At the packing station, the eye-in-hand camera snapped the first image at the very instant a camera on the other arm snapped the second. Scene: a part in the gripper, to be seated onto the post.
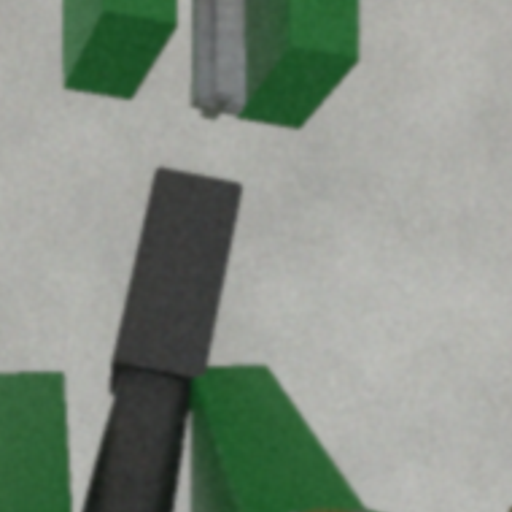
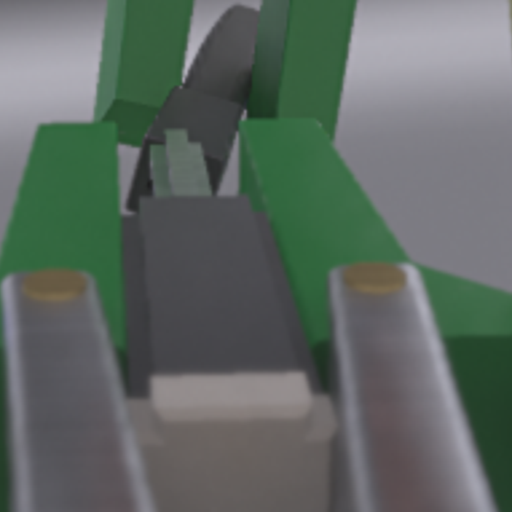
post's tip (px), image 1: [217, 110]
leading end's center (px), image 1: [196, 194]
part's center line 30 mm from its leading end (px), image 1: [141, 449]
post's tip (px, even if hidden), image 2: [175, 152]
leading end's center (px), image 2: [173, 185]
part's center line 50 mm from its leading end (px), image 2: [222, 78]
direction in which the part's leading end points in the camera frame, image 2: [-0.14, 0.27, -0.95]
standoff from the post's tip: 7 mm
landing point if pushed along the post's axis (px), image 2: [177, 206]
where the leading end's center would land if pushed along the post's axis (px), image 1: [196, 136]

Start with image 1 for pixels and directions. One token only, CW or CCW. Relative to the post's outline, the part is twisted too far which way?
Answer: CCW

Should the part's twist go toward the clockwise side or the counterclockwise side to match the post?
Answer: clockwise

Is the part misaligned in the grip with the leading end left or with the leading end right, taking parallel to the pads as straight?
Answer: right

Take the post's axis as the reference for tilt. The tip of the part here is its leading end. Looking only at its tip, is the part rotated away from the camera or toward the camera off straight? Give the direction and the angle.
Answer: Away from the camera, 3°

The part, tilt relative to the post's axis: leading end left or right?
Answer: right

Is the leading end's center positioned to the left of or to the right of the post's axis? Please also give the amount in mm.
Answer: left, 2 mm

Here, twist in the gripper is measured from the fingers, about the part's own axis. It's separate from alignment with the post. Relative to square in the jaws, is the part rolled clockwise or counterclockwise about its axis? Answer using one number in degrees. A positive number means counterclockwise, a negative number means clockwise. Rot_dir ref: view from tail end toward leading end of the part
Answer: 0

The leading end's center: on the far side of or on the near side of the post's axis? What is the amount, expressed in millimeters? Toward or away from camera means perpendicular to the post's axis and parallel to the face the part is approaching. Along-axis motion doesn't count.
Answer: far side, 6 mm
